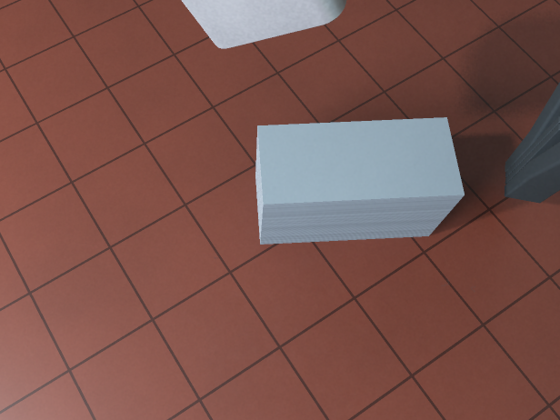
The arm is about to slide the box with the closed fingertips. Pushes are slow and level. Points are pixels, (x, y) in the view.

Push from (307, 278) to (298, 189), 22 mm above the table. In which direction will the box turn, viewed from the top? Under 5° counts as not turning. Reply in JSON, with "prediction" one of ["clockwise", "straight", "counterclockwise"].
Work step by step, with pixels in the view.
In the view, it goes mostly up.
The center of mass is at (348, 184). Projected to the push's height, it's at (350, 179).
The push's line passes left of the center of mass.
Pushing up, left of the center of mass, turns it clockwise.
Answer: {"prediction": "clockwise"}
